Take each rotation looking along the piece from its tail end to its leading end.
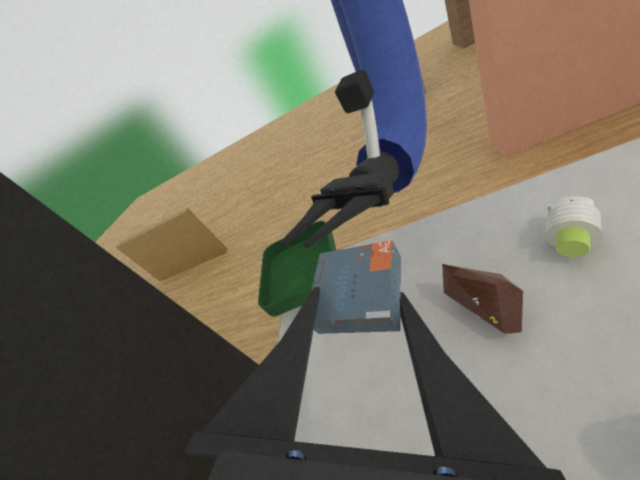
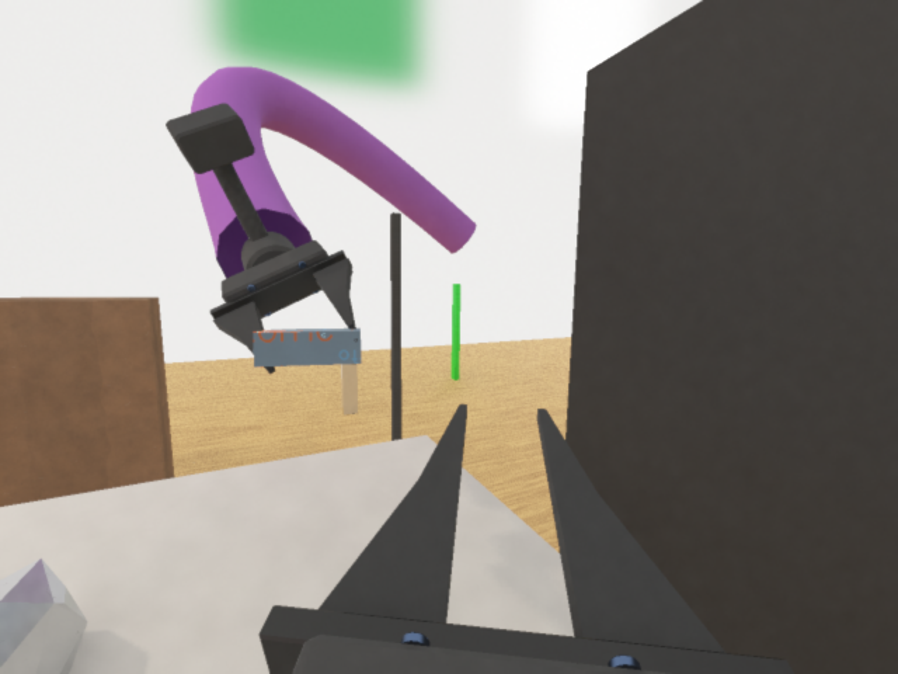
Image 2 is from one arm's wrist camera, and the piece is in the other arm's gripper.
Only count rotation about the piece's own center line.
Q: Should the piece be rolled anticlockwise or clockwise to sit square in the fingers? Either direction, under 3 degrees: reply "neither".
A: clockwise
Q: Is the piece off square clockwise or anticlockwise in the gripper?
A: anticlockwise
